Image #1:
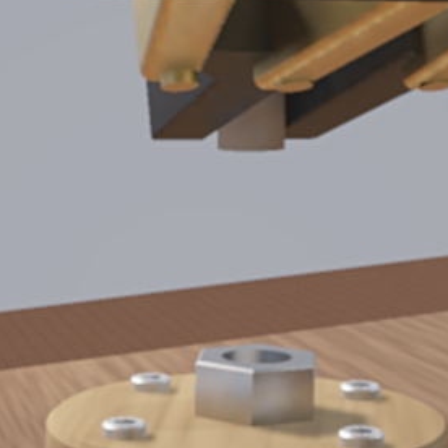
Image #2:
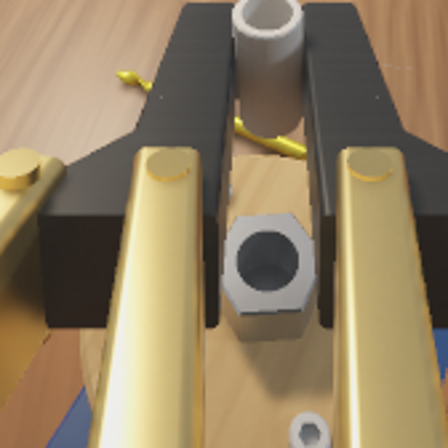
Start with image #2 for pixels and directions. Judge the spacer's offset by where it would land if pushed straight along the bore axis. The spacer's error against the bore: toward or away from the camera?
Away
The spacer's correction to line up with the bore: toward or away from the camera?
Toward
